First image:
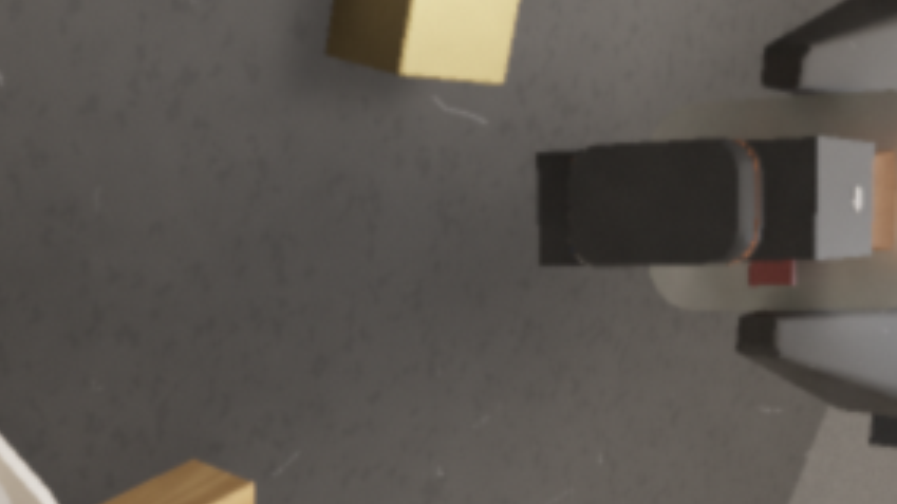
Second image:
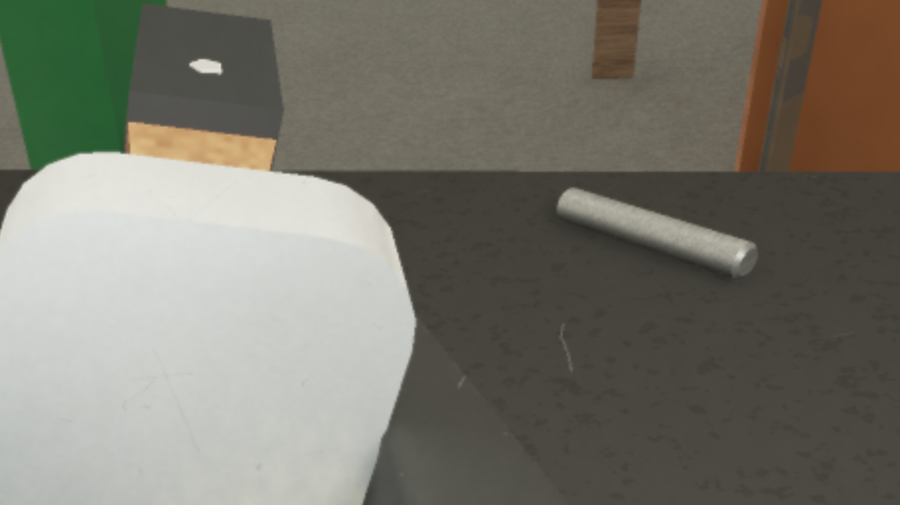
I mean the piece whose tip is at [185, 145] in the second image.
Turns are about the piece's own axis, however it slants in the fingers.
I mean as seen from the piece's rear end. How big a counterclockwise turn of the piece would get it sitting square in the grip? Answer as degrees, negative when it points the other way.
5.5

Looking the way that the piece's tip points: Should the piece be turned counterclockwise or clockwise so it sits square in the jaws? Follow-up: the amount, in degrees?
counterclockwise, 5.5°

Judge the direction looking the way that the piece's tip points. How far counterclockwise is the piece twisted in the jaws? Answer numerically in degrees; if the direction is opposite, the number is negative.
-5.5

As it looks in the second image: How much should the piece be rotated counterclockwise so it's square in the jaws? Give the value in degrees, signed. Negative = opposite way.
5.5
